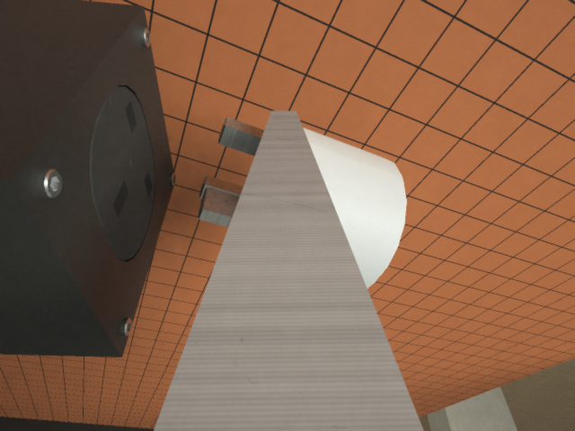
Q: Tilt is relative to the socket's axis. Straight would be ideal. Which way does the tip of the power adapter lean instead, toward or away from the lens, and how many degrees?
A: Toward the lens, 12°

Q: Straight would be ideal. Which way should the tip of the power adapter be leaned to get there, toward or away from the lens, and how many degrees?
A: Away from the lens, 12°

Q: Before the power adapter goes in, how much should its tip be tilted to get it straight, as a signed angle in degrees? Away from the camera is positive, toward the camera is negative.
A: +12°

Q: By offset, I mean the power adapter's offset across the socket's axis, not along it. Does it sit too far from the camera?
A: Yes.

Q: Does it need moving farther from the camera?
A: No.

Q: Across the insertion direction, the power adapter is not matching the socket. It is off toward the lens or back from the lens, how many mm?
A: Back from the lens, 6.0 mm.

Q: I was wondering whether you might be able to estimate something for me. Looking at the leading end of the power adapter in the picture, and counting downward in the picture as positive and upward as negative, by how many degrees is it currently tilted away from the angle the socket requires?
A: -14°
